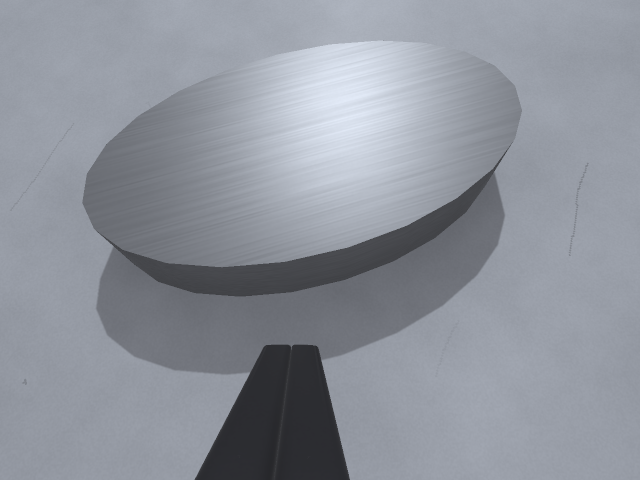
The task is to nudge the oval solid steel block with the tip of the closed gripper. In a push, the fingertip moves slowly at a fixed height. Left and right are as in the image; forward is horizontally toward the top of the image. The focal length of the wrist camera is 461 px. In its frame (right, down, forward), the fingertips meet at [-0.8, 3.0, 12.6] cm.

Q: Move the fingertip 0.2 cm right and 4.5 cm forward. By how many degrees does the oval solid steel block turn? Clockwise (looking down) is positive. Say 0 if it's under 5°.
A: 0

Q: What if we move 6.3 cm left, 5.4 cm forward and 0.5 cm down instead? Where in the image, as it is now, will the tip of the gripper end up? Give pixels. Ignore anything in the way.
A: [105, 187]

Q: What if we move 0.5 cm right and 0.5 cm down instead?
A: [308, 353]

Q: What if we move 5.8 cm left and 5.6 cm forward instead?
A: [115, 174]
